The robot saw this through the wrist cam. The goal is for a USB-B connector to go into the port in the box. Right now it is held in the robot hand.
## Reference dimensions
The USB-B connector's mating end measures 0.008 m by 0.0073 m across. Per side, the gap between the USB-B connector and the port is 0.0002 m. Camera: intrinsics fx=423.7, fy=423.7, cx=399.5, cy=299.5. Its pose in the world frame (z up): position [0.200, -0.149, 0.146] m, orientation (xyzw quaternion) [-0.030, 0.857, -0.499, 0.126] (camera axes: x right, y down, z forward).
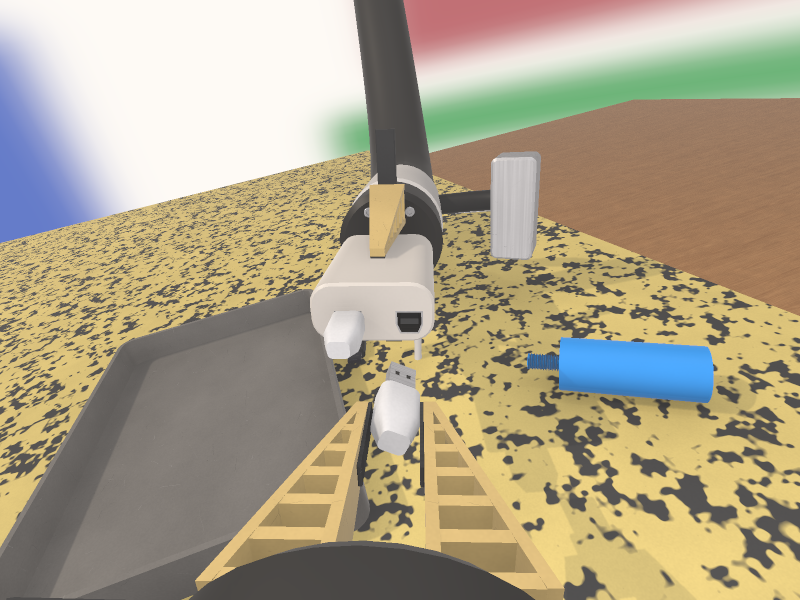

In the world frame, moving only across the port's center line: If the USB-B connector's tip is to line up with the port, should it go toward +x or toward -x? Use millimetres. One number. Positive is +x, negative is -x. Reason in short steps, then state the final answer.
Move to the right ≈ 1.6 mm, along [-0.96, -0.11, -0.26]
Move further from the camera ≈ -6.8 mm, along [0.25, 0.12, -0.96]
x: 1.6 × -0.96 + -6.8 × 0.25 = -3.2 mm
Final answer: -3.2

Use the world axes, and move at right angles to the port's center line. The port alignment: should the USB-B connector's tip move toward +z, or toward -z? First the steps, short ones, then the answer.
Move to the right ≈ 1.6 mm, along [-0.96, -0.11, -0.26]
Move further from the camera ≈ -6.8 mm, along [0.25, 0.12, -0.96]
z: 1.6 × -0.26 + -6.8 × -0.96 = 6.1 mm
Final answer: +z

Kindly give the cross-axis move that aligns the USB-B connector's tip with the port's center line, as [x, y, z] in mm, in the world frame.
[-3.2, -1.0, 6.1]

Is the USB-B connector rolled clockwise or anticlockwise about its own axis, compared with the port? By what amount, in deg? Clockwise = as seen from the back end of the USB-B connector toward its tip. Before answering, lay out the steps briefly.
Across its tip, its midline runs from [387, 370] to [411, 379]
Matched to the port, that would run from [386, 374] to [412, 374]
So it's rolled about 24° clockwise
Final answer: Clockwise, 24°

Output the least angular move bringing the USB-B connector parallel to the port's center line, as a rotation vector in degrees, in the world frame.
[-3, 0, -1]

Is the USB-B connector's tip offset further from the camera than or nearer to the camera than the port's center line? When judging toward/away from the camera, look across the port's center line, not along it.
Further

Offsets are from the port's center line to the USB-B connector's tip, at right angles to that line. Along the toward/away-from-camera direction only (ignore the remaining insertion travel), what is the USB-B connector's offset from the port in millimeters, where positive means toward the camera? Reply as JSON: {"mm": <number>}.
{"mm": -6.8}

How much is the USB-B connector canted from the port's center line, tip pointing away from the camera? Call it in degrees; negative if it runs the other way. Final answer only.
3

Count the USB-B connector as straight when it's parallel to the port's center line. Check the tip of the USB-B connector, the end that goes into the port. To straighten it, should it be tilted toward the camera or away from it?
Toward the camera
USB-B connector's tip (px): [399, 374]
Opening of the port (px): [409, 322]
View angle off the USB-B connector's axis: 32°
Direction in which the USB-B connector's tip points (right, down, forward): [0.04, -0.36, 0.93]
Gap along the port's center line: 22.7 mm
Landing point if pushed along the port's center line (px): [403, 338]
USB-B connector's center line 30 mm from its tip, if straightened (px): [391, 444]
